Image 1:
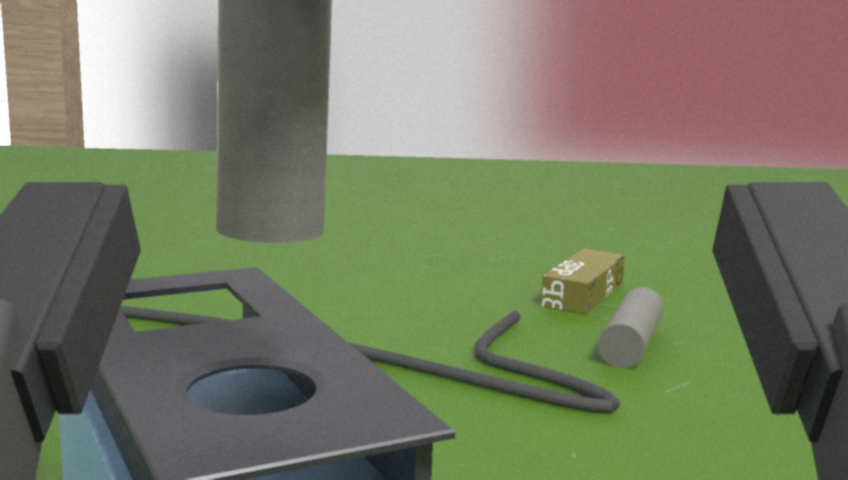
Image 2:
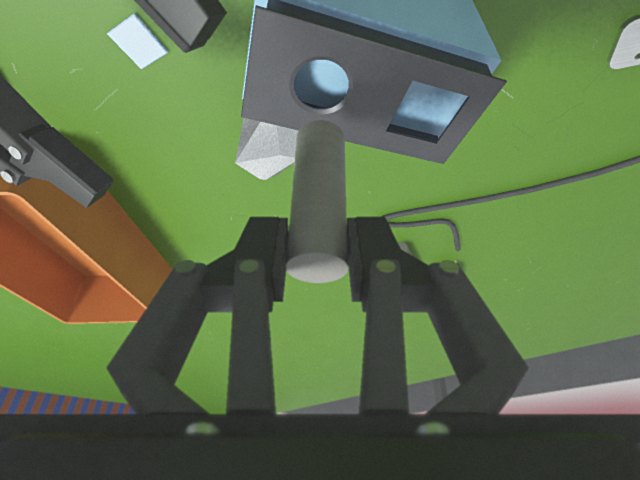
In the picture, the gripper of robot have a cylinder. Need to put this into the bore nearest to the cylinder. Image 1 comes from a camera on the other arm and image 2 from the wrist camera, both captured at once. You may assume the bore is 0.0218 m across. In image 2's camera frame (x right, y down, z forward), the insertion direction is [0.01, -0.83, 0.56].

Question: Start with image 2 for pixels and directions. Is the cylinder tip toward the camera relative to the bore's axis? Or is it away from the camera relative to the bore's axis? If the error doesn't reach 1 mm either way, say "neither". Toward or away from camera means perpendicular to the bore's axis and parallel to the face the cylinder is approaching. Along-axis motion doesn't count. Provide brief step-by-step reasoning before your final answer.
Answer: Image 2: tip at [320, 139], bore at [321, 87]
Image 1: tip at [270, 229], bore at [252, 384]
Let g be the gap along the axis, d the offset away from image 2's camera, and s the offset to the right in image 2
s ≈ 0.0 mm
In image 2 it looks 17.6 mm out along the axis: 0.55 g + 0.84 d = 17.6
In image 1 it looks 25.2 mm out along the axis: 0.92 g + 0.21 d + 0.32 s = 25.2
Solving: g = 26.6 mm, d = 3.5 mm
Final answer: Away

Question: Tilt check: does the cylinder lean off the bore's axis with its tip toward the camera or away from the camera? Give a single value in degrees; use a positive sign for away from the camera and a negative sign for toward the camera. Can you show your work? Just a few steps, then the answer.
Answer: Tip at [320, 139]
50 mm back along its center line: [317, 259]
If it were straight, that would be at [319, 257]
The difference has a component of 2.0 px away from the camera
At about 1.82 px/mm, that's 2.0 / 1.82 = 1.1 mm
Its back end leans asin(1.1 / 50) = 1° that way, so its tip points toward the camera
Final answer: -1

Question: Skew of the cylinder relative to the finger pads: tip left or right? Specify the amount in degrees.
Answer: Right, 1°
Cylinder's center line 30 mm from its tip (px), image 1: [274, 44]
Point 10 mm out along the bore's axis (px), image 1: [251, 328]
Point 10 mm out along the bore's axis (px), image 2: [320, 102]
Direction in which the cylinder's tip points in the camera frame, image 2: [0.02, -0.84, 0.55]
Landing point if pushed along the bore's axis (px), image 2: [321, 95]
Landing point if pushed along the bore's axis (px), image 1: [271, 378]
